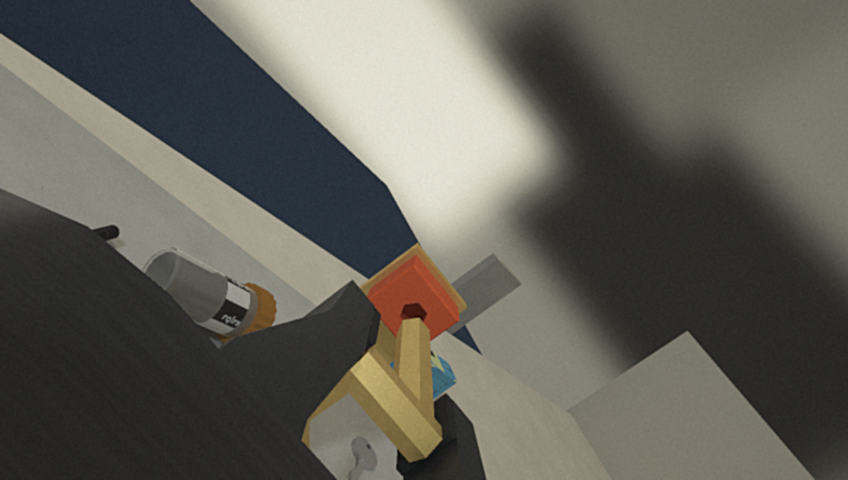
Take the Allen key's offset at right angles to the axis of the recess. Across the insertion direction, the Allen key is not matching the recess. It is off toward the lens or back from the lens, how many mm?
Toward the lens, 8.6 mm.
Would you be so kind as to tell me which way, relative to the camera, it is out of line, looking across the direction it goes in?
Toward the camera
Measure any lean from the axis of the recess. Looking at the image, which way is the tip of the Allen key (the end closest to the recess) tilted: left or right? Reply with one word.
left
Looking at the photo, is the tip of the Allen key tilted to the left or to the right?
To the left.
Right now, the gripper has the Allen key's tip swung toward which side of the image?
Left
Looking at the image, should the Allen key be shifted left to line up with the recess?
Yes
